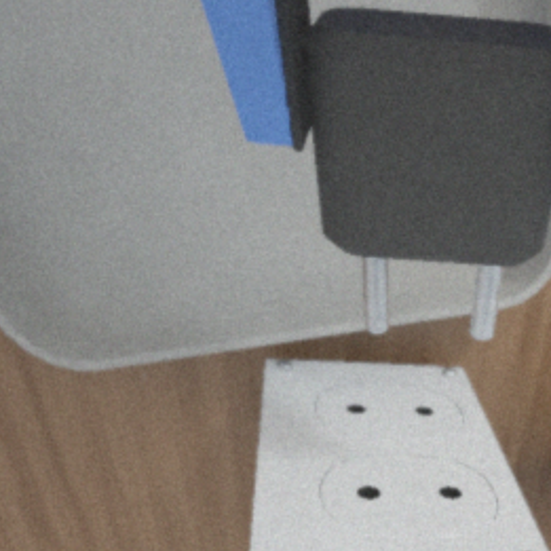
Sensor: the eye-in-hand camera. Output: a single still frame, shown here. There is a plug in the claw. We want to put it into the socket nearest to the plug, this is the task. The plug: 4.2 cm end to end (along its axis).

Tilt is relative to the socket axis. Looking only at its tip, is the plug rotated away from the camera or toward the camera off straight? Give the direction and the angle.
Away from the camera, 14°
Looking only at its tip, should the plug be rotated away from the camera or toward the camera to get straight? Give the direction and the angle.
Toward the camera, 14°
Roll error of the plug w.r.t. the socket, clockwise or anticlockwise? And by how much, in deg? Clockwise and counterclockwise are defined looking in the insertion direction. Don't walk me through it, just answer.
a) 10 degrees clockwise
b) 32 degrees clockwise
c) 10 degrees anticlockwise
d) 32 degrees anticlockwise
a
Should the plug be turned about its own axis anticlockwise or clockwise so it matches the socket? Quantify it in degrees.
anticlockwise, 10 degrees
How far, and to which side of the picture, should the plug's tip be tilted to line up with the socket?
3° to the left
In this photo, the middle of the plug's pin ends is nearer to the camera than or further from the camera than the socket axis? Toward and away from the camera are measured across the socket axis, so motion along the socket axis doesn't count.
nearer
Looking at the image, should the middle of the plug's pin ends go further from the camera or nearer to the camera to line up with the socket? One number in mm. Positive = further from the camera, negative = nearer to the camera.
4.4
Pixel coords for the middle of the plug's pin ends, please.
(429, 331)
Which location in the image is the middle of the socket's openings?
(410, 492)
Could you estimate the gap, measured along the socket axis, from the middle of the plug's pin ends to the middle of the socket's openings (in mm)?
38.4 mm
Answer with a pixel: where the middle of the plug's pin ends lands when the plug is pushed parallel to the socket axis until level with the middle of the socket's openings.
(411, 504)
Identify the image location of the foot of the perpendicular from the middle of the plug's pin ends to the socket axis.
(427, 322)
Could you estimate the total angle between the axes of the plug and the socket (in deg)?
14 degrees
